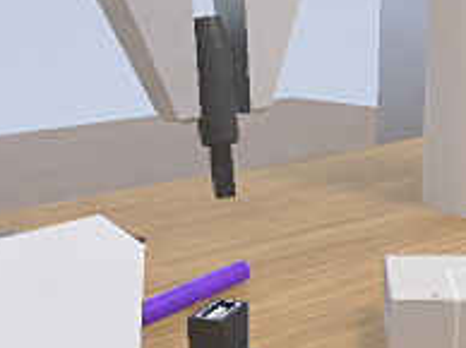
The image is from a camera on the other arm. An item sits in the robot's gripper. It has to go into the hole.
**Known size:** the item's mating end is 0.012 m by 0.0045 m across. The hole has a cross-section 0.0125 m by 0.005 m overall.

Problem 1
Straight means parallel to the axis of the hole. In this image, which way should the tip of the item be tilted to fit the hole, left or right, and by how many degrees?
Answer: Left, 5 degrees
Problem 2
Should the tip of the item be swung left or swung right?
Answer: It should be swung left.
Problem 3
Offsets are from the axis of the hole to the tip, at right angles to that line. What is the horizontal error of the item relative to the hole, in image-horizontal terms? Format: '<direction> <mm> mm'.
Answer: right 2 mm
